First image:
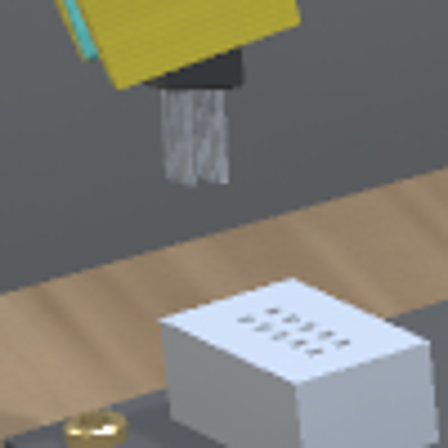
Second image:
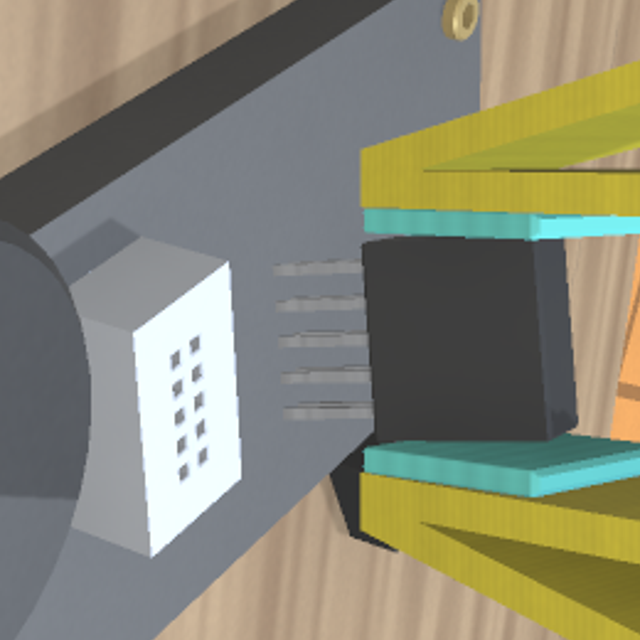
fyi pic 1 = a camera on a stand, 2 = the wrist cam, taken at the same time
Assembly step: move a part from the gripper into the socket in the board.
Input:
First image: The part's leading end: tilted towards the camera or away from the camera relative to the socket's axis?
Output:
towards
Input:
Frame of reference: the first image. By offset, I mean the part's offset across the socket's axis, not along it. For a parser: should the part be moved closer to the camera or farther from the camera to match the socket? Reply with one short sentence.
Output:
It should be moved closer to the camera.
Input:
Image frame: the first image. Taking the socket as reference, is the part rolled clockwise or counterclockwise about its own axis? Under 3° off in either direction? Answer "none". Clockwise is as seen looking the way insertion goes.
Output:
clockwise
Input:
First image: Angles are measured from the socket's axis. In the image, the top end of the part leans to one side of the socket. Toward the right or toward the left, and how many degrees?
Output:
Toward the right, 3.2°
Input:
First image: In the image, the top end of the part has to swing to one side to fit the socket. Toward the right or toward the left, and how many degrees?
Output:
Toward the left, 3.2°
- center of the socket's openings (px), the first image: [293, 330]
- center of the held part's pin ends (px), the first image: [196, 181]
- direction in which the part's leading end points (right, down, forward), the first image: [0.04, 0.99, 0.13]
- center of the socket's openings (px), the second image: [190, 409]
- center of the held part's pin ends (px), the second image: [288, 339]
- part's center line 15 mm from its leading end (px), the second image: [485, 334]
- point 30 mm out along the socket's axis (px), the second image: [544, 526]
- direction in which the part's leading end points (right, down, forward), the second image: [-0.88, 0.07, 0.46]
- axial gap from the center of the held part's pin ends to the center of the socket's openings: 1.04 cm
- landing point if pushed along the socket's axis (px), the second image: [170, 304]
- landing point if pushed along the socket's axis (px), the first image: [210, 303]
